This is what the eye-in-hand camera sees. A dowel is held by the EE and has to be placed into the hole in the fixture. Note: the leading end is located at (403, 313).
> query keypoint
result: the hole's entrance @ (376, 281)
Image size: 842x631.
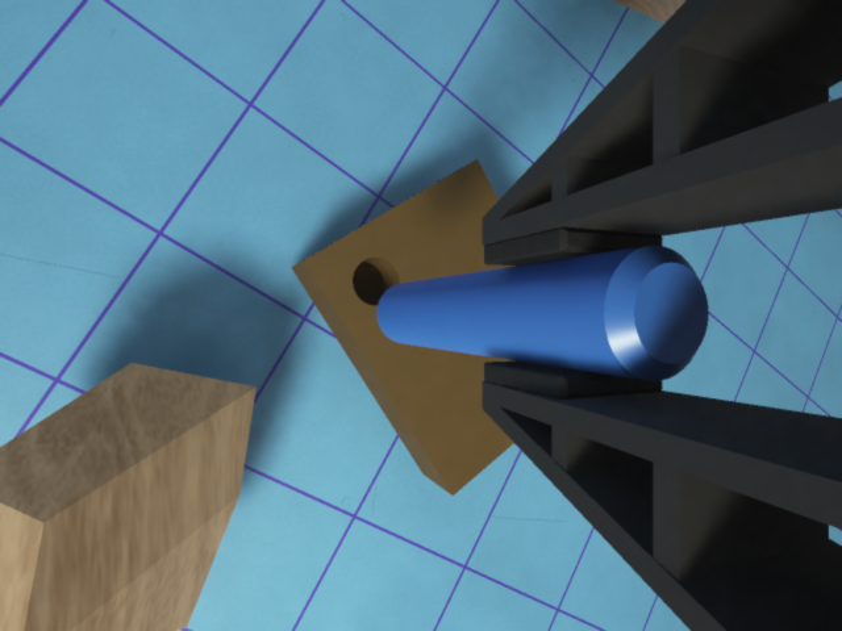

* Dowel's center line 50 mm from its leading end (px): (583, 313)
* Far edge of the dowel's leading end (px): (422, 311)
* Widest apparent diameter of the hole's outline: 49 px
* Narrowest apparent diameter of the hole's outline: 46 px
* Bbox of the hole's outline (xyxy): [352, 257, 399, 305]
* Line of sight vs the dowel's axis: 20.4 deg
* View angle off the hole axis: 17.9 deg
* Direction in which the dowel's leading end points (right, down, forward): [-0.40, 0.00, 0.92]
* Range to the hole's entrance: 13.1 cm
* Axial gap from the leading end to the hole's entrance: 33.7 mm
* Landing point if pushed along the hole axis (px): (354, 313)
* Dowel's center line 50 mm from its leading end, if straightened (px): (583, 313)

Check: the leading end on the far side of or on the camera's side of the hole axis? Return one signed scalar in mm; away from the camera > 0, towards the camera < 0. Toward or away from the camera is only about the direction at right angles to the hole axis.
-6.3

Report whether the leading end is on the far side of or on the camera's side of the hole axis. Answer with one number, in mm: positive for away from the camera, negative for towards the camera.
-6.3
